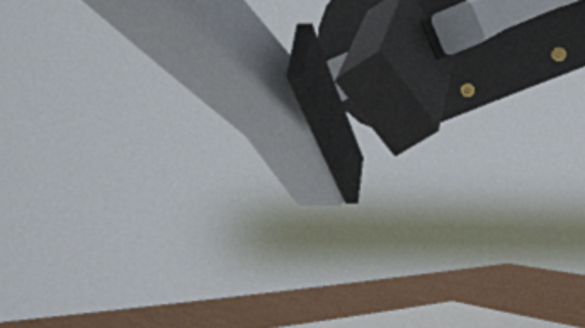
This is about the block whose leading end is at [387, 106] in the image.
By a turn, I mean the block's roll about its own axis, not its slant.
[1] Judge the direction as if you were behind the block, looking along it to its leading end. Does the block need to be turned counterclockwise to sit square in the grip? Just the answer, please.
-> yes

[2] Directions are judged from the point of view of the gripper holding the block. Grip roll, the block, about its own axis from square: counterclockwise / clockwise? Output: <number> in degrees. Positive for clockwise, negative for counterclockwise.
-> 9

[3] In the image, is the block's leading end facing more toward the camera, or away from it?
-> toward
